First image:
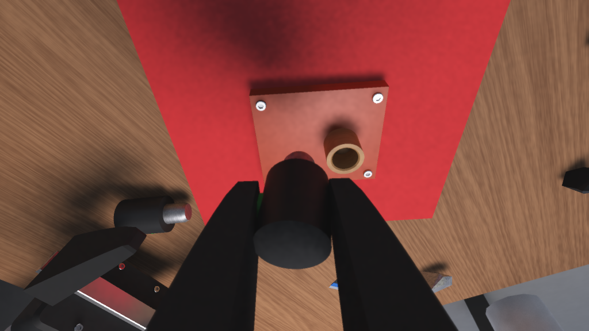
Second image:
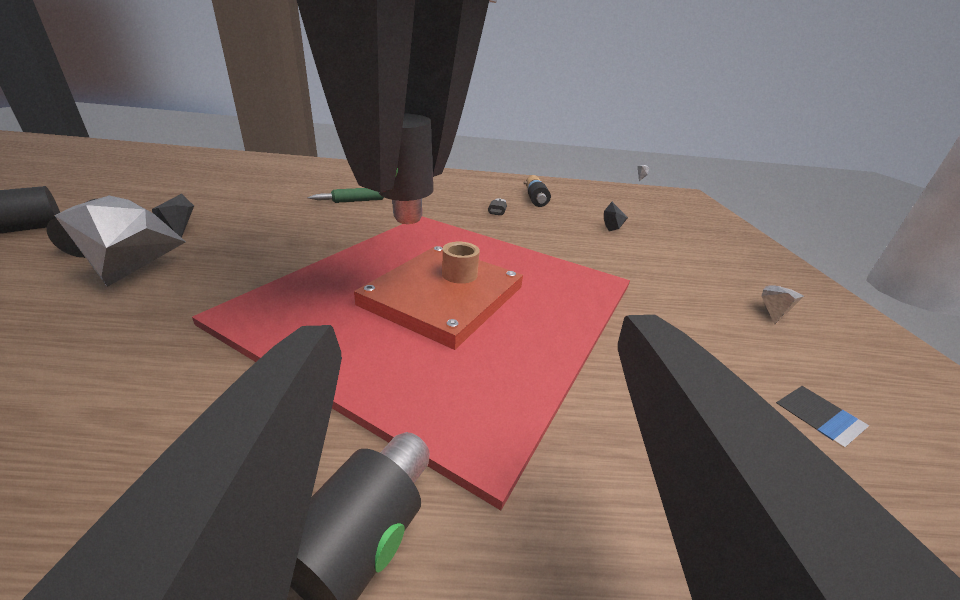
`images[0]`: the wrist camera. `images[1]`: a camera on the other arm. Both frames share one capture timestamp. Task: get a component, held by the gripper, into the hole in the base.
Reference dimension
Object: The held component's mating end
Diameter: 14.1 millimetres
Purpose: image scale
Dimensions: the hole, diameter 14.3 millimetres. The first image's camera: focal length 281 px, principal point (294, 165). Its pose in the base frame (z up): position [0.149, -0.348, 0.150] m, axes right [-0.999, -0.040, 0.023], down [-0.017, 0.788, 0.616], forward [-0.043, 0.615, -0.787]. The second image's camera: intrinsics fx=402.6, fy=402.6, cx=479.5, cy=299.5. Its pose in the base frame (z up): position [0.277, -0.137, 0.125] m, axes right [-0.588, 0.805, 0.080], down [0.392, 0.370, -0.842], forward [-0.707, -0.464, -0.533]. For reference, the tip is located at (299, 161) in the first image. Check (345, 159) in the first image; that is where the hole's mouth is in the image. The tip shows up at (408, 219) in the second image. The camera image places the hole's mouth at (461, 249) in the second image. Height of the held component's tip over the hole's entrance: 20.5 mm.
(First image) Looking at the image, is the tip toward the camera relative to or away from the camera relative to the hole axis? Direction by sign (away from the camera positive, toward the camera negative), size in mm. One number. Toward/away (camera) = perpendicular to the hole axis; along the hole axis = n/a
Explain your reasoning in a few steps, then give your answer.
The first image: tip at (299, 161), hole at (345, 159)
The second image: tip at (408, 219), hole at (461, 249)
Let g be the gap along the axis, d the offset away from the first image's camera, and s the offset to the right in the first image
s ≈ -22.3 mm
In the first image it looks -4.6 mm out along the axis: 0.62 g + 0.78 d + 0.09 s = -4.6
In the second image it looks 13.1 mm out along the axis: 0.9 g - 0.17 d + 0.39 s = 13.1
Solving: g = 20.5 mm, d = -19.6 mm
Answer: -19.6

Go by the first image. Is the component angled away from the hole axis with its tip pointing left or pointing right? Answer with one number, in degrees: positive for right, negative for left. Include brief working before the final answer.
Tip at (299, 161)
30 mm back along its center line: (294, 211)
If it were straight, that would be at (302, 211)
The difference has a component of 7.4 px left
At about 2.72 px/mm, that's 7.4 / 2.72 = 2.7 mm
Its rear end leans asin(2.7 / 30) = 5° that way, so its tip points right
Answer: 5

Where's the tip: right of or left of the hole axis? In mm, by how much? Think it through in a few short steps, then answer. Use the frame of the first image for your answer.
Tip at (299, 161), hole at (345, 159)
Gap along the axis ≈ 20.5 mm
Pushed straight in, it lands at (297, 137)
Its miss has a component of 42.8 px left
Scale that way ≈ 1.92 px/mm
Offset = 42.8 / 1.92 = 22.3 mm
Answer: left, 22.3 mm
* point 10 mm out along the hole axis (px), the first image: (348, 171)
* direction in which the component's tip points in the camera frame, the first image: [0.07, -0.62, 0.78]
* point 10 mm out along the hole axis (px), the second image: (462, 232)
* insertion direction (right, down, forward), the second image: [-0.08, 0.84, 0.53]
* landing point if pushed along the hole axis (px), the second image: (409, 256)

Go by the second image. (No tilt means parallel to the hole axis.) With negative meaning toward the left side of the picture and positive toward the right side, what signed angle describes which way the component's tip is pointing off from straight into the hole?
+3°

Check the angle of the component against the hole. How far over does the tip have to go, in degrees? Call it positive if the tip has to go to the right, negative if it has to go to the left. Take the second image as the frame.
-3°
